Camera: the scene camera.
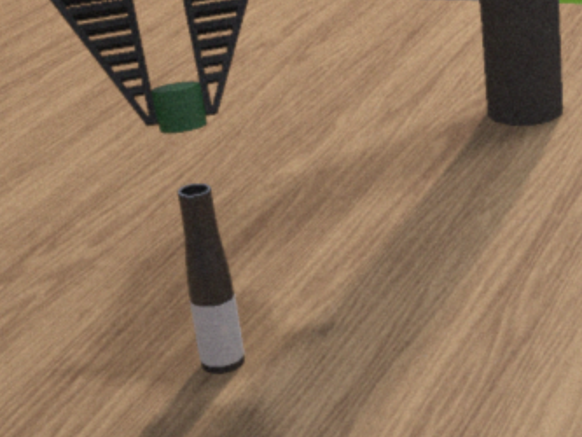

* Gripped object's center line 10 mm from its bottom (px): (178, 103)
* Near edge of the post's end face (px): (195, 196)
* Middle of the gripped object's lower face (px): (183, 127)

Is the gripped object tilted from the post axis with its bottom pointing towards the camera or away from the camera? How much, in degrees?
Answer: 9° towards

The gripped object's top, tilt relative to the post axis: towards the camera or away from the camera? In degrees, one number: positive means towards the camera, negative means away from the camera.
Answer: -9
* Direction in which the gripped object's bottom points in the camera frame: [0.14, 0.91, 0.38]

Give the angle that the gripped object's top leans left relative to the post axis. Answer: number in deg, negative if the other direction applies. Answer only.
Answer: 2
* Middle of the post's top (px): (194, 189)
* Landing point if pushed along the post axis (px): (193, 188)
